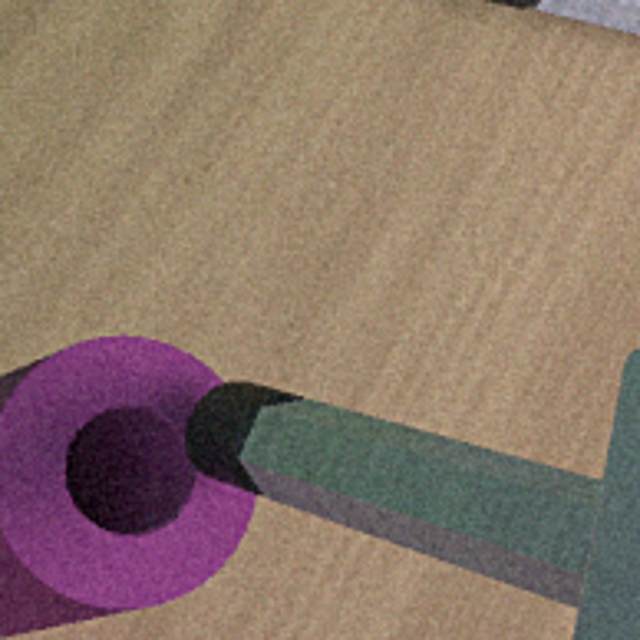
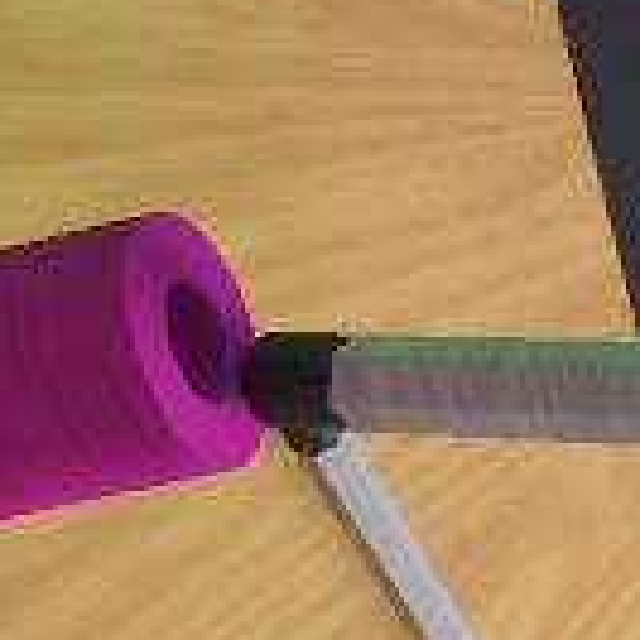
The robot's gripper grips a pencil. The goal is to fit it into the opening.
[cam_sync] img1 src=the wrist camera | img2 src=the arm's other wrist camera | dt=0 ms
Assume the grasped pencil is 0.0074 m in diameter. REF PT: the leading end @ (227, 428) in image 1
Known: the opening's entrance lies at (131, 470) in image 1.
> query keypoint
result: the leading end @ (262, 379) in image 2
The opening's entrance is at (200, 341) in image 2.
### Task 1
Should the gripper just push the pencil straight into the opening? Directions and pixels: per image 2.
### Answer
No. Tilt the pencil's rear end 11.8 degrees toward the top of the picture and 14.3 degrees to the far side, pivoting on its leading end. Shift the pencil 3.7 mm toward the top of the picture and 6.3 mm to the near side. Then slide it straight in.
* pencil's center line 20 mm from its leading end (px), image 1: (379, 477)
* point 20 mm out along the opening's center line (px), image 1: (278, 423)
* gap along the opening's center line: 1.0 mm
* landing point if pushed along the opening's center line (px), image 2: (250, 382)
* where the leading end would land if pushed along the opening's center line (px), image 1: (220, 430)
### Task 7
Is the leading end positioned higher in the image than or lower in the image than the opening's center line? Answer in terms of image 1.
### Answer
higher
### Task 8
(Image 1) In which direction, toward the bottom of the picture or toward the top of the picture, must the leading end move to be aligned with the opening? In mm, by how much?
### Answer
0.7 mm down
